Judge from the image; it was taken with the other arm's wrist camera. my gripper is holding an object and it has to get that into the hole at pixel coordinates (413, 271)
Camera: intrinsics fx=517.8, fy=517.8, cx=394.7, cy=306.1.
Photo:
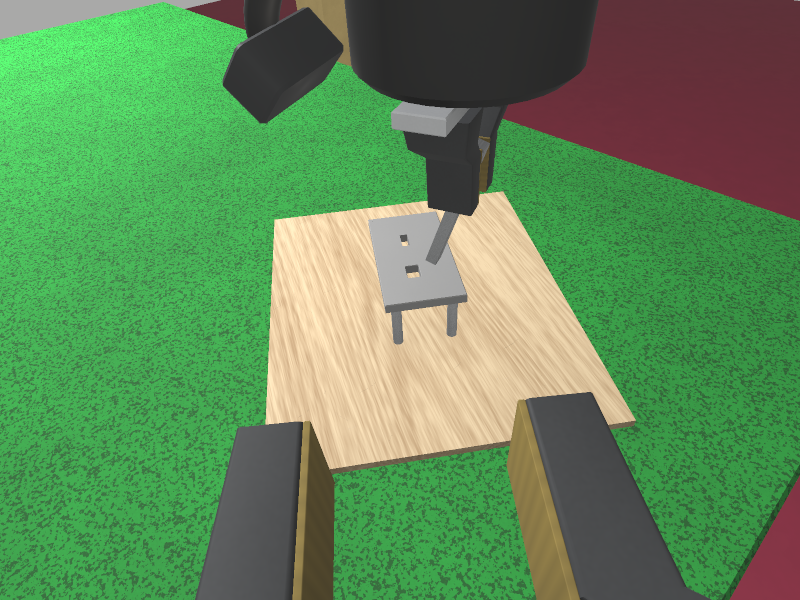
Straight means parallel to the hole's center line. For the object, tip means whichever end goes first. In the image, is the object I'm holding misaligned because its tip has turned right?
No
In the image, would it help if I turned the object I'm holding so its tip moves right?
Yes
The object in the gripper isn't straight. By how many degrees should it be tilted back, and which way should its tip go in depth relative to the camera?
3°, tip toward the camera
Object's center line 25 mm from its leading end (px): (450, 216)
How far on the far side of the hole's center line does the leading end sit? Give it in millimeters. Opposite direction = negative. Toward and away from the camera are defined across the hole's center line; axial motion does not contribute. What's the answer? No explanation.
0.9
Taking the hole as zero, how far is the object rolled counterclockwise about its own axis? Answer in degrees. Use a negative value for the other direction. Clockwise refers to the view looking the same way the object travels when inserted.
-33
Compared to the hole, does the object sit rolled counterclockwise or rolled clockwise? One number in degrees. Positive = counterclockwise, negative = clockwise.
-33
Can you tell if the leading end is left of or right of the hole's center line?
Right
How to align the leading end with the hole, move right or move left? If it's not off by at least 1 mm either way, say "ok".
Left
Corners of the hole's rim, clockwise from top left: (405, 266), (418, 264), (421, 276), (408, 277)
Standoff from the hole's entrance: 6.8 mm
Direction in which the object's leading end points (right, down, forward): [-0.25, 0.66, 0.70]
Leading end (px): (433, 258)
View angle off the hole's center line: 51 degrees
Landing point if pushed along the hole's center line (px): (433, 269)
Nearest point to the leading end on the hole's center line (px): (412, 260)
